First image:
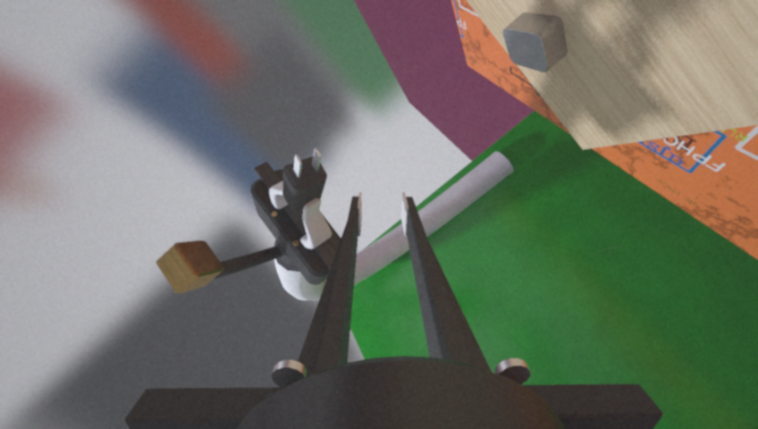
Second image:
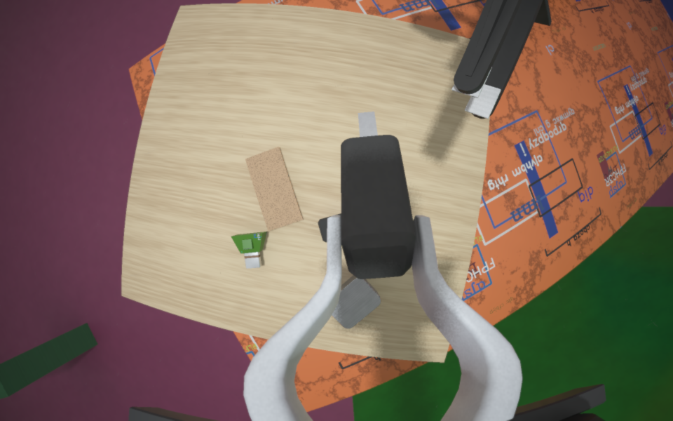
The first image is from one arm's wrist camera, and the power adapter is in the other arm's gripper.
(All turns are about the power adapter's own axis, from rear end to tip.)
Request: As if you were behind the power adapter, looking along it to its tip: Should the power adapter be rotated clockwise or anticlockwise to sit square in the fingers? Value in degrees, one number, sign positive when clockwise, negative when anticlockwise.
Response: 8

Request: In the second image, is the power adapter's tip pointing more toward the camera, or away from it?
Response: Away
